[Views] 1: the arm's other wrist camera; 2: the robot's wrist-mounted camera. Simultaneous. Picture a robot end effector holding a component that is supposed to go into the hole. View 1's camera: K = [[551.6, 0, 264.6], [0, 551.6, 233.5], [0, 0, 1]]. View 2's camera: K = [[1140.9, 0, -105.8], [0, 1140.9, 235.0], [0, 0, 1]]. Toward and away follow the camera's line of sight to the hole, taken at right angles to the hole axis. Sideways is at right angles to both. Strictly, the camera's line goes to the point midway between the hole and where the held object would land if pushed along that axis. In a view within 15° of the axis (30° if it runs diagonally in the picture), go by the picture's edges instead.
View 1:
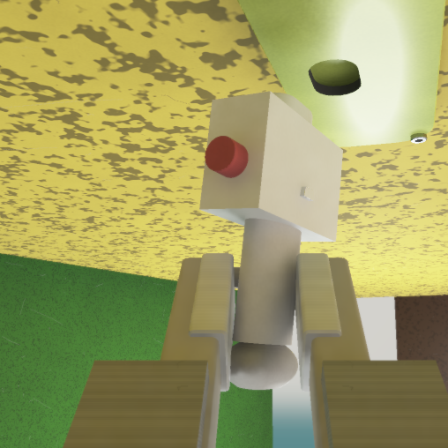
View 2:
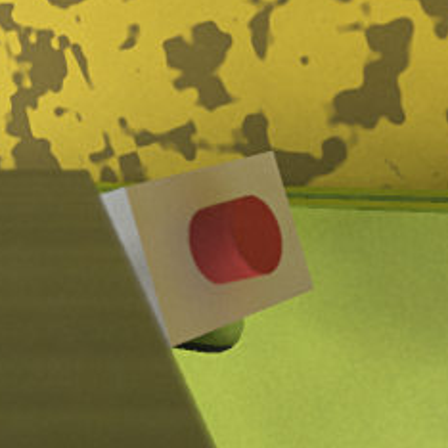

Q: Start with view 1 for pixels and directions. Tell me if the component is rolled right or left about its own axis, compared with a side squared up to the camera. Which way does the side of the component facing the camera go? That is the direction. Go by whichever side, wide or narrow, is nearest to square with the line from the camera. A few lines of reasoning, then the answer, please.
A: Across its tip, its midline runs from (269, 108) to (303, 104)
Square to the camera, that would run from (266, 104) to (305, 108)
So it's rolled about 30° left
So: Left
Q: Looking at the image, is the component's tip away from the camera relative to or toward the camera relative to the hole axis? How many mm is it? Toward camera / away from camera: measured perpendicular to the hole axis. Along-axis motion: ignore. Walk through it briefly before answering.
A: View 1: tip at (285, 106), hole at (335, 78)
View 2: tip at (173, 247), hole at (175, 305)
Let g be the gap along the axis, d the offset away from view 1's camera, and s the offset to the right in view 1
s ≈ -14.4 mm
In view 1 it looks 6.7 mm out along the axis: 0.9 g + 0.45 d + 0.02 s = 6.7
In view 2 it looks -6.9 mm across the axis (down is positive): -0.63 d + 0.78 s = -6.9
Solving: g = 11.2 mm, d = -6.9 mm
So: 6.9 mm toward
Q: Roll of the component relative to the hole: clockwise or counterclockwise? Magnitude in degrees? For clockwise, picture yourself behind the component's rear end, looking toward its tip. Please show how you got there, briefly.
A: Across its tip, its midline runs from (269, 108) to (303, 104)
Matched to the hole, that would run from (267, 106) to (304, 106)
So it's rolled about 15° counterclockwise
So: 15 degrees counterclockwise
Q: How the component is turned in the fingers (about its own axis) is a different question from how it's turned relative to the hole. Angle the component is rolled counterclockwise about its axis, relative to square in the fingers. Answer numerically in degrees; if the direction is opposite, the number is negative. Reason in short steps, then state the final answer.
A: Across its tip, its midline runs from (269, 108) to (303, 104)
Square in the fingers, that would run from (266, 104) to (305, 108)
So it's rolled about 30° counterclockwise
So: 30
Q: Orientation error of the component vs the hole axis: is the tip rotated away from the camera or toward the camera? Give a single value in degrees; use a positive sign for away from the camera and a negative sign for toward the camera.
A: -1
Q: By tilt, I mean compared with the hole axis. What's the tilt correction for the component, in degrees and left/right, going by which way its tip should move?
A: 6° left
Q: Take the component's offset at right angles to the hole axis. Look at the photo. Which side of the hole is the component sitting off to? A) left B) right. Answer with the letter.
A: A
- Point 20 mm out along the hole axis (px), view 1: (337, 143)
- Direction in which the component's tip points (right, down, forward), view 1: [0.10, -0.98, 0.16]
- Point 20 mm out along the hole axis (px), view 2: (94, 350)
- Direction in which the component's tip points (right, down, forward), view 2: [0.75, -0.18, 0.64]
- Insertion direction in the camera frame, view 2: [0.73, -0.28, 0.62]
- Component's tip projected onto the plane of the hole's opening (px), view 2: (218, 225)
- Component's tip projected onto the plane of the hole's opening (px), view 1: (285, 69)
